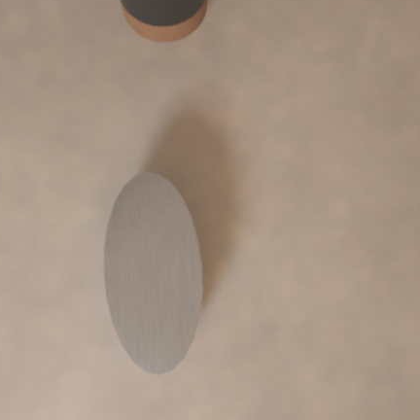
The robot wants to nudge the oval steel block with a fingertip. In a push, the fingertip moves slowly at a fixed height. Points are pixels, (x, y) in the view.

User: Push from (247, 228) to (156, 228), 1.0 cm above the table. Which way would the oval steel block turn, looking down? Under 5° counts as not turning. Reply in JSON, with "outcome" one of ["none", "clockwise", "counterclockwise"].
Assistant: {"outcome": "counterclockwise"}
